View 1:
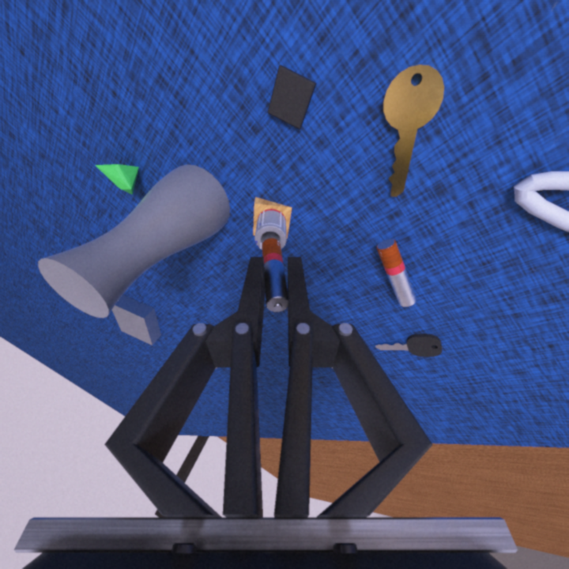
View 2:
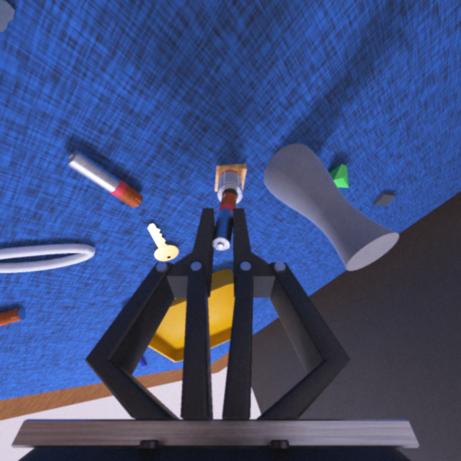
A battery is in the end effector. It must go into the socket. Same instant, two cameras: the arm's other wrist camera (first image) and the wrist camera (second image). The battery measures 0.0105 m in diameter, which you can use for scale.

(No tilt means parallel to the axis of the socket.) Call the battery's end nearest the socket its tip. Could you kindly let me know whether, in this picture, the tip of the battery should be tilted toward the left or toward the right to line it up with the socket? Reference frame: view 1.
The tip should be tilted toward the right.
